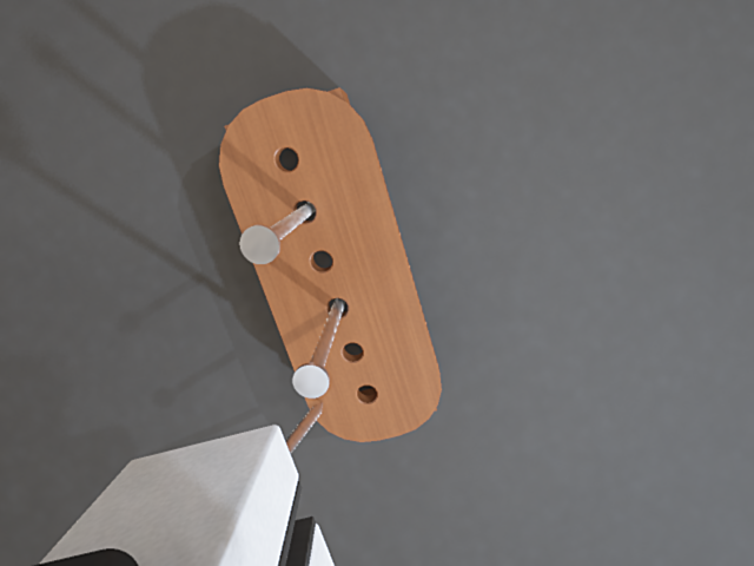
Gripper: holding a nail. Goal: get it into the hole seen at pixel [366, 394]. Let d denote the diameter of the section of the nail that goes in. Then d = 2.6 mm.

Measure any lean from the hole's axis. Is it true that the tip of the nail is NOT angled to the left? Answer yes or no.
yes
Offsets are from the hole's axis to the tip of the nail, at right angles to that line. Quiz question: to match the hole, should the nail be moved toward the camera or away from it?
Toward it
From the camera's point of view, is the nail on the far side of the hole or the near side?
The far side
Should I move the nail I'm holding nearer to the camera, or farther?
I should move it nearer.
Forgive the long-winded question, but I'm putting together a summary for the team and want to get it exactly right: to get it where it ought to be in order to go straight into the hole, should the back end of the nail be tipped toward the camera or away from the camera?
Away
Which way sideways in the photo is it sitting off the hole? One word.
left
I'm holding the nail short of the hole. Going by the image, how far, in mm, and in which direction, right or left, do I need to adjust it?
10.2 mm, right
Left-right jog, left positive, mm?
-10.2 mm
